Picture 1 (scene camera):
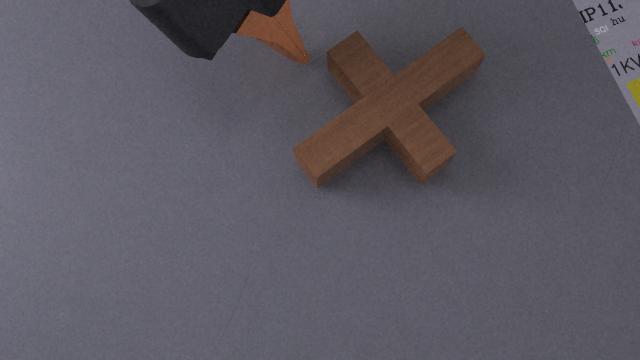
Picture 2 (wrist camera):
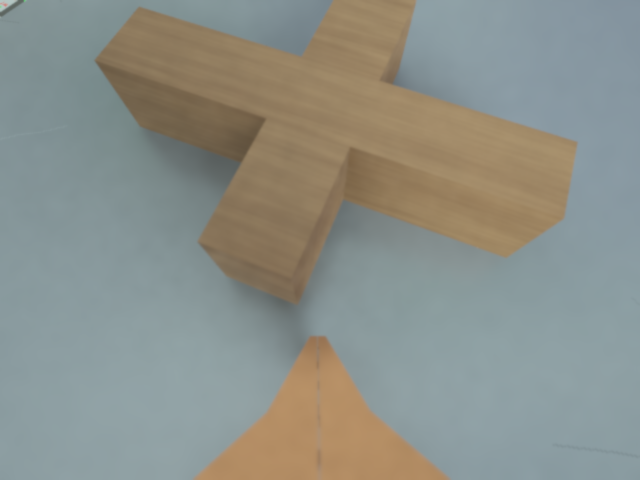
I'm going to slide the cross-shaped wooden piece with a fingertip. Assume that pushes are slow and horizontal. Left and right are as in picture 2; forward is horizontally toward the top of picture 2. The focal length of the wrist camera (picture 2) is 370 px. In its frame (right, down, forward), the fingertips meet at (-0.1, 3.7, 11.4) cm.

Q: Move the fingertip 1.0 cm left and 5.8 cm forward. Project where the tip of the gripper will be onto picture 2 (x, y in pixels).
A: (291, 191)

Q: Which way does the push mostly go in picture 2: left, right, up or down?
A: up

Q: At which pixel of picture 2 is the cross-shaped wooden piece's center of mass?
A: (323, 133)

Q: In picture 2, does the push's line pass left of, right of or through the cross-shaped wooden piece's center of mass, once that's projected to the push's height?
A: Left of it

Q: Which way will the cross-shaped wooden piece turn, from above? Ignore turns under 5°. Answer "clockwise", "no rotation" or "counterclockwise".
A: clockwise
